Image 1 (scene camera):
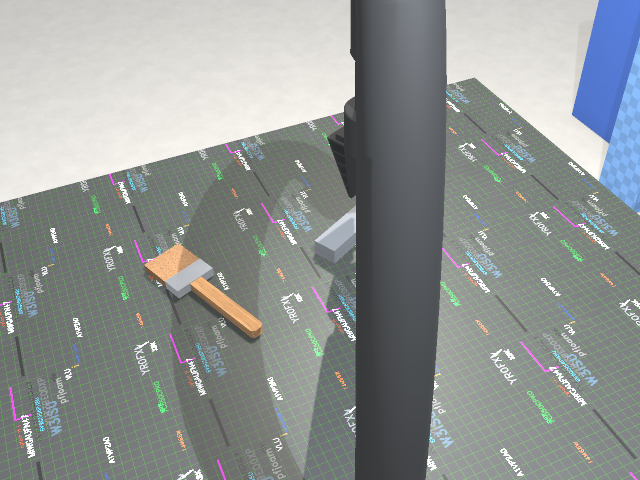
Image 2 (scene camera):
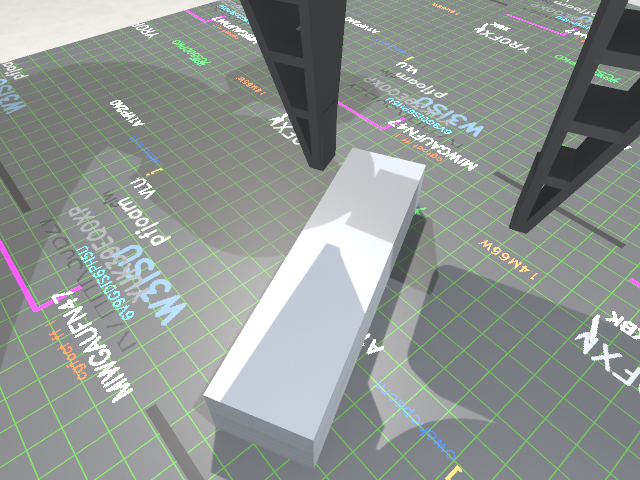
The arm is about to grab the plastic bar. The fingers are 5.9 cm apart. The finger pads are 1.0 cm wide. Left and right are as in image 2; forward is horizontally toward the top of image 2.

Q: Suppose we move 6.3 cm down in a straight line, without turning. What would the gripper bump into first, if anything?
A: The plastic bar
